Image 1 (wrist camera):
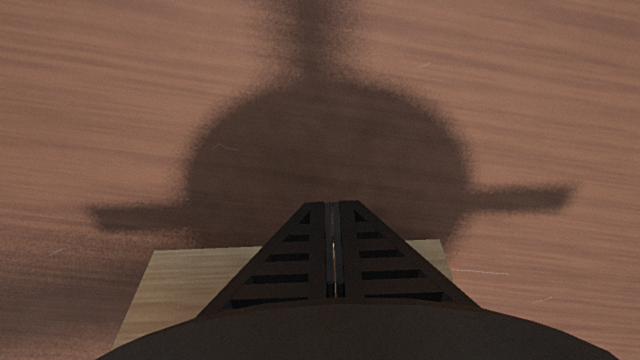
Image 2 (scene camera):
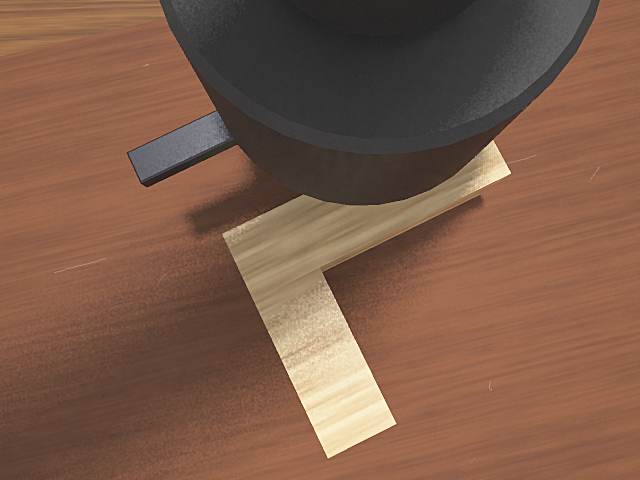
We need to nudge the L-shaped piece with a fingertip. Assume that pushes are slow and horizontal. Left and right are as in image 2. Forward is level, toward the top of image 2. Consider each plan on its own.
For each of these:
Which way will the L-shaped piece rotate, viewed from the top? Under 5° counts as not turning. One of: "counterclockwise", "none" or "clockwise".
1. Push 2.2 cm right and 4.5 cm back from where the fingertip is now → clockwise
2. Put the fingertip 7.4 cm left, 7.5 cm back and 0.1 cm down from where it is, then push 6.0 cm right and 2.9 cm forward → clockwise
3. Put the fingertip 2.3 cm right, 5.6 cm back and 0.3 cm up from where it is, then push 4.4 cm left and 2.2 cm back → clockwise
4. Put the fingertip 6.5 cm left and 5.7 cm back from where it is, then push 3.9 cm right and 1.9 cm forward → clockwise
